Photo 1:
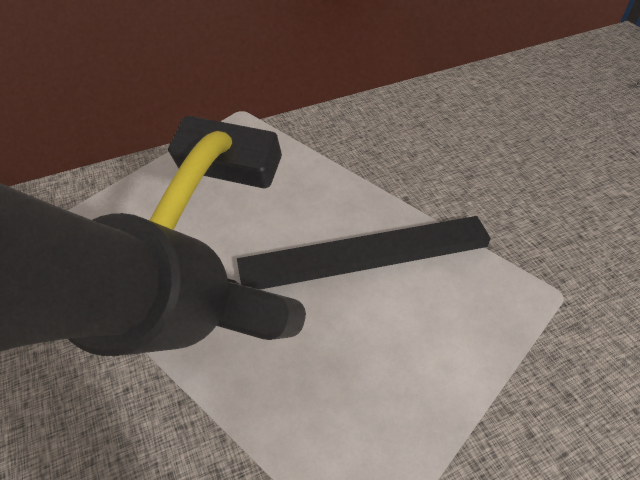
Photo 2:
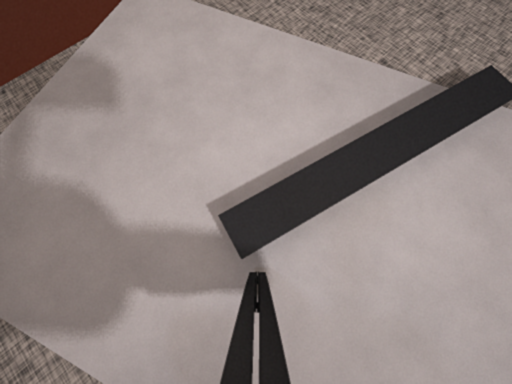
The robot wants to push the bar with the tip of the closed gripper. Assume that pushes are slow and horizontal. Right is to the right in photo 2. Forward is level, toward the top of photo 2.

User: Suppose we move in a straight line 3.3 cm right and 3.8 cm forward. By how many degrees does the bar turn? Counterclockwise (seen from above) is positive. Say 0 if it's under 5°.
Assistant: 0

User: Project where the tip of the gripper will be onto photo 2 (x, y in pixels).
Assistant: (306, 217)
